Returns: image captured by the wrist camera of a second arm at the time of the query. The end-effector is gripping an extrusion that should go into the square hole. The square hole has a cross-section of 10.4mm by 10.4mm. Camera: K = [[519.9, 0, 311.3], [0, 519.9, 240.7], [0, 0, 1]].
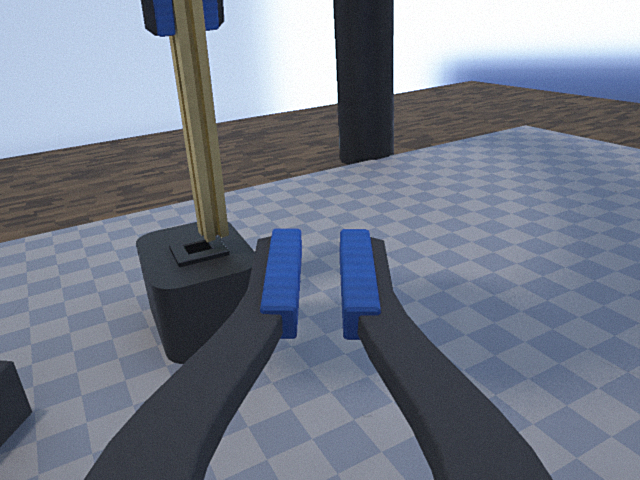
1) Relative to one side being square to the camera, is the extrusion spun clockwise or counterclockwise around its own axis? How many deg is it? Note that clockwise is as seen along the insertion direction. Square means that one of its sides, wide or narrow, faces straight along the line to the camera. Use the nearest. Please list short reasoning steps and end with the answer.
Across its bottom, its midline runs from (203, 237) to (224, 230)
Square to the camera, that would run from (202, 235) to (225, 232)
So it's rolled about 20° counterclockwise
=> counterclockwise, 20°
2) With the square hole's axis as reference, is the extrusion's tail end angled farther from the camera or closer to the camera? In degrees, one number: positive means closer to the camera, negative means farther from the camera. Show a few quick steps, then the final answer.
Bottom at (213, 233)
50 mm back along its center line: (198, 122)
If it were straight, that would be at (195, 118)
The difference has a component of 3.4 px closer to the camera
At about 0.51 px/mm, that's 3.4 / 0.51 = 6.7 mm
Its tail end leans asin(6.7 / 50) = 8° that way, so its bottom points farther from the camera
=> +8
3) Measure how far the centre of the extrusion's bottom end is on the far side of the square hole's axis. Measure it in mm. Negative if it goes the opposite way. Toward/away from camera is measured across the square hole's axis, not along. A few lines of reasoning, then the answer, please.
Bottom at (213, 233), square hole at (198, 246)
Gap along the axis ≈ 4.2 mm
Pushed straight in, it lands at (215, 242)
Its miss has a component of 1.3 px farther from the camera
Scale that way ≈ 0.93 px/mm
Offset = 1.3 / 0.93 = 1.4 mm
=> +1.4
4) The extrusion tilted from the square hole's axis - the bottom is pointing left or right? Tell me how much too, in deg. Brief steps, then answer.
Bottom at (213, 233)
50 mm back along its center line: (198, 122)
If it were straight, that would be at (195, 118)
The difference has a component of 2.3 px right
At about 2.61 px/mm, that's 2.3 / 2.61 = 0.9 mm
Its tail end leans asin(0.9 / 50) = 1° that way, so its bottom points left
=> left, 1°
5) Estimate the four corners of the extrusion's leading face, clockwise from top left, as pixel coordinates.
(198, 232), (219, 225), (229, 235), (207, 242)
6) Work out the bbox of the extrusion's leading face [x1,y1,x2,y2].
[198, 225, 229, 242]
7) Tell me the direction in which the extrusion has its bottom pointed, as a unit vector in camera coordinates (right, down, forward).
[0.01, 0.85, 0.53]
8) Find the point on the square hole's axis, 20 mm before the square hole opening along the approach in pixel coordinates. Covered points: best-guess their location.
(190, 203)
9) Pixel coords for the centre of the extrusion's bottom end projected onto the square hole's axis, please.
(196, 237)
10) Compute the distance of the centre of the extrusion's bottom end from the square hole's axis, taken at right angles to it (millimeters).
7.6 mm
